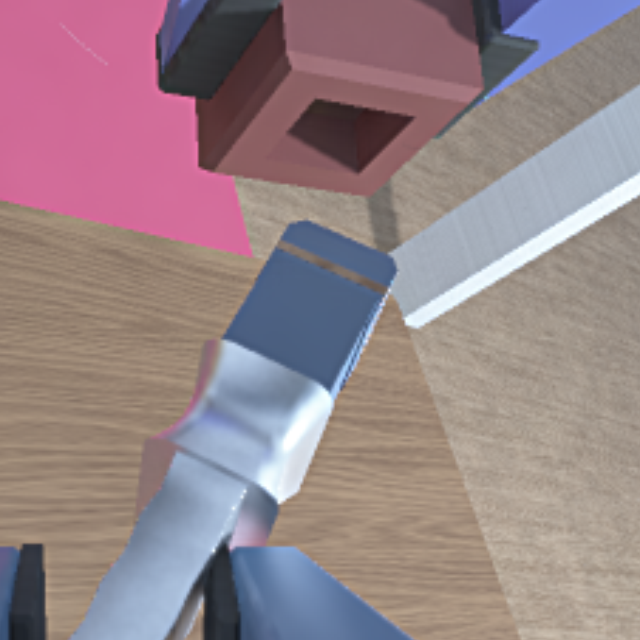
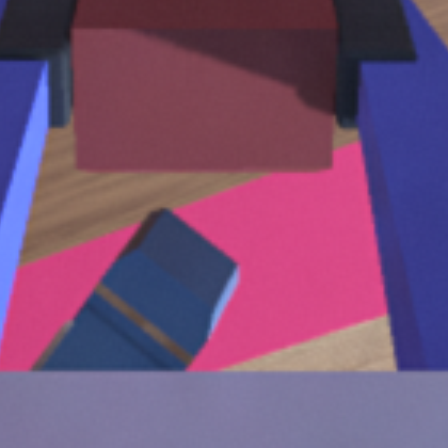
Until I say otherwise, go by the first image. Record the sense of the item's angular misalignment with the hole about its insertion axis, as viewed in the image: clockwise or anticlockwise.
anticlockwise
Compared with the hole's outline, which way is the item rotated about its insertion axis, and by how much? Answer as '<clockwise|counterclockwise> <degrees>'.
counterclockwise 19
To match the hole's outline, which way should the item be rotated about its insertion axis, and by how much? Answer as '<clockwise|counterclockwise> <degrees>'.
clockwise 19
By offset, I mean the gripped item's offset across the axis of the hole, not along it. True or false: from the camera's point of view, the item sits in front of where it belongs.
True
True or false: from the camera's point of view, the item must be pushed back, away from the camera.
True
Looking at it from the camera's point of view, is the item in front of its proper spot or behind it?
front
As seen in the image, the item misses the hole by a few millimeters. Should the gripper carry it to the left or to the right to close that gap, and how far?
To the right, 1.2 mm
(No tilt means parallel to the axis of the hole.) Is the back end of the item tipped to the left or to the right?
left
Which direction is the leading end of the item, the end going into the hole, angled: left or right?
right
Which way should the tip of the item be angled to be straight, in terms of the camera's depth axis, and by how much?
Toward the camera, 19°
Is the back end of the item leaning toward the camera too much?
Yes
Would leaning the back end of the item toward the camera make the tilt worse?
Yes
